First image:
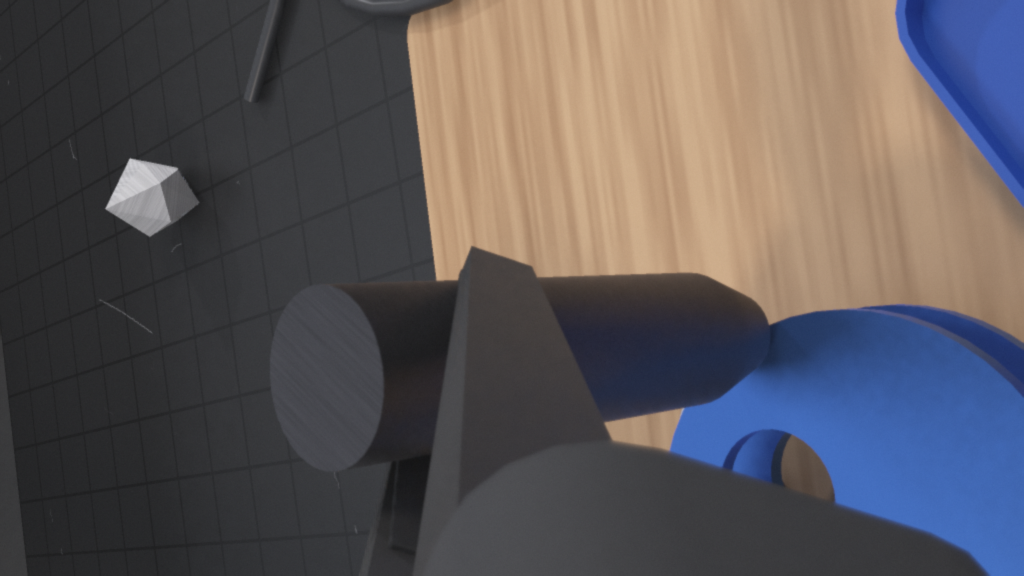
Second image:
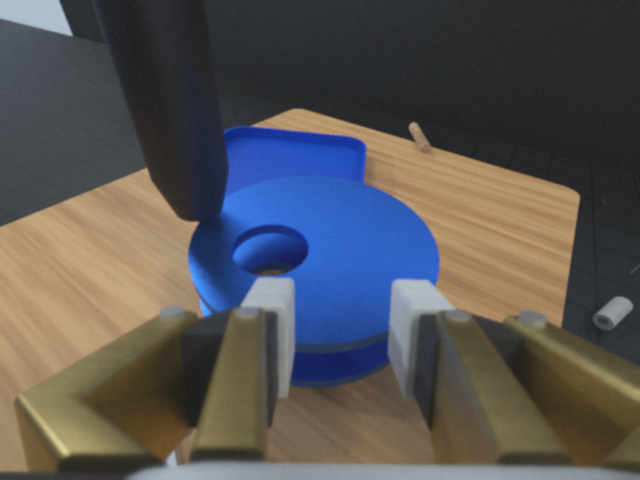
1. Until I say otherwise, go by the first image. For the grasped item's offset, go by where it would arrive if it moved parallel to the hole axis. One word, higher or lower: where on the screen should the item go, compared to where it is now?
lower
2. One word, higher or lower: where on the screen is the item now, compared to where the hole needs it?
higher
